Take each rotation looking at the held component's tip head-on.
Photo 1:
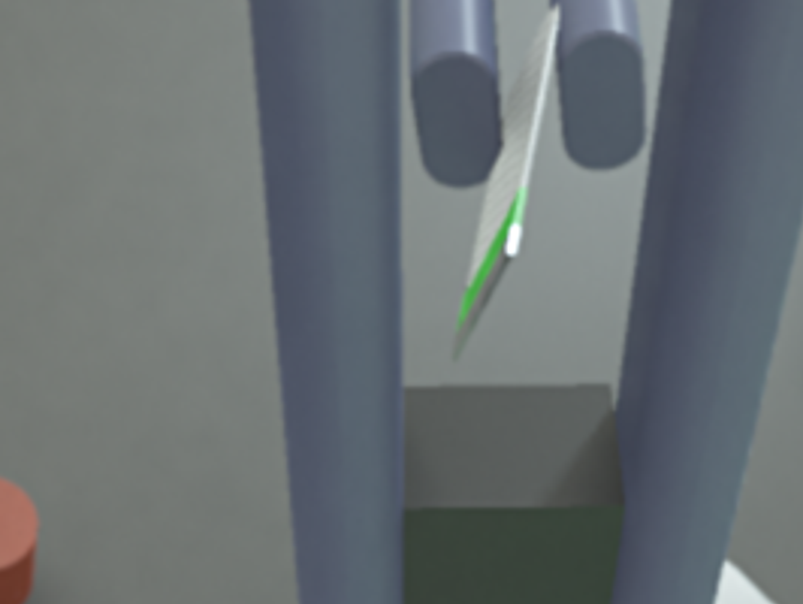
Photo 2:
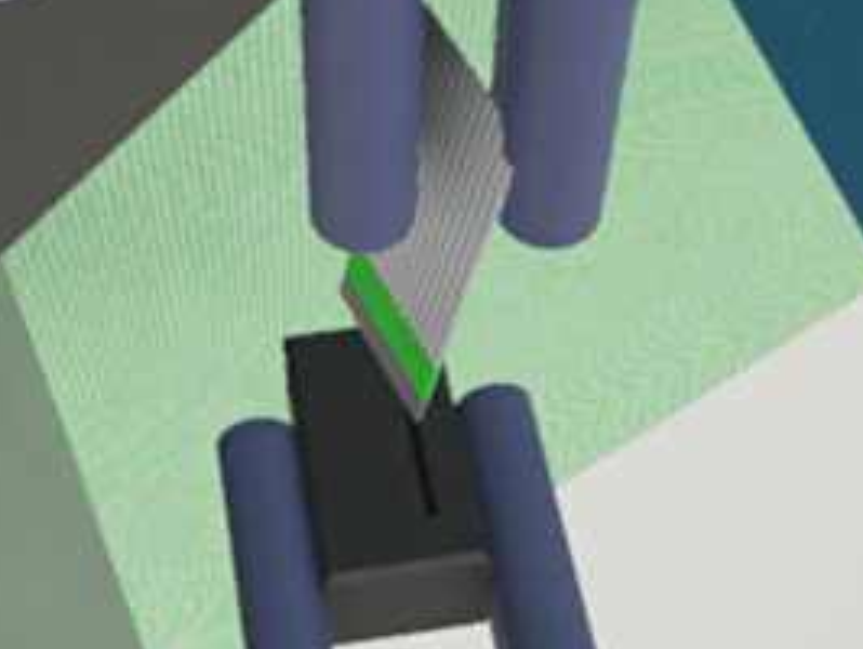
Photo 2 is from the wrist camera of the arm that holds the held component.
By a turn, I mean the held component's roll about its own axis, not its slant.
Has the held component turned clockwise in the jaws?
Yes
